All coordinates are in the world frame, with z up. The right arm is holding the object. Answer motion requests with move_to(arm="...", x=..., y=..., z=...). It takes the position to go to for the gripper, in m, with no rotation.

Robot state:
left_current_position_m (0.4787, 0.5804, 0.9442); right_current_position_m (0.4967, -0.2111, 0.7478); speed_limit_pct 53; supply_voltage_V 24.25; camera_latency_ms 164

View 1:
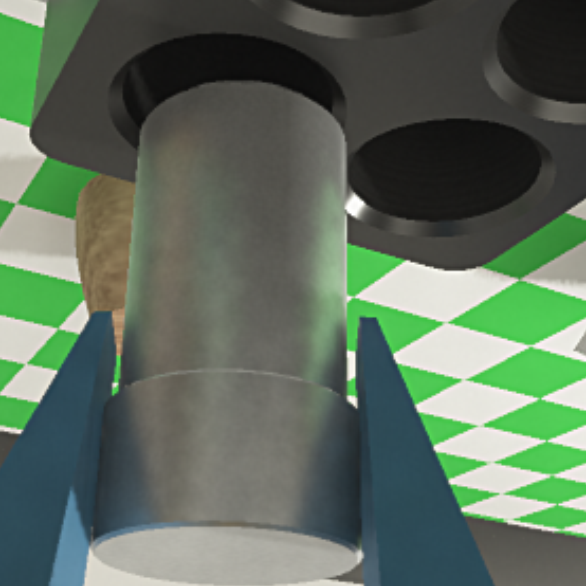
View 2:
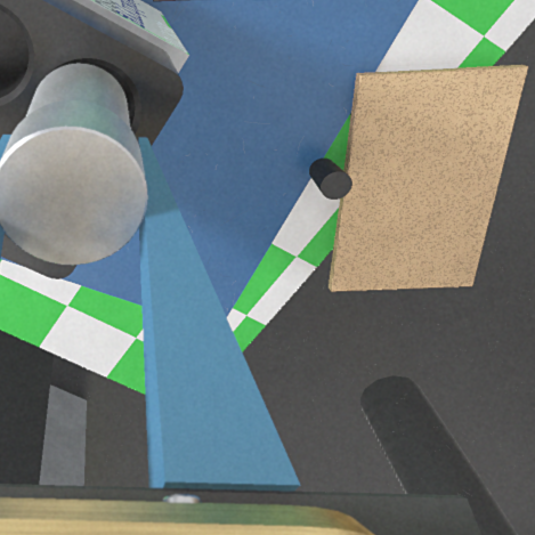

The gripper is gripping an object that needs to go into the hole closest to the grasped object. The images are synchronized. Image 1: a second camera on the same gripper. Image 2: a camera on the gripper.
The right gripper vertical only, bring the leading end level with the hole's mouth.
move_to(arm="right", x=0.4967, y=-0.2111, z=0.7452)
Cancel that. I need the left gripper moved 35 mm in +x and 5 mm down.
move_to(arm="left", x=0.5137, y=0.5804, z=0.9392)
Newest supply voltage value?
24.25 V
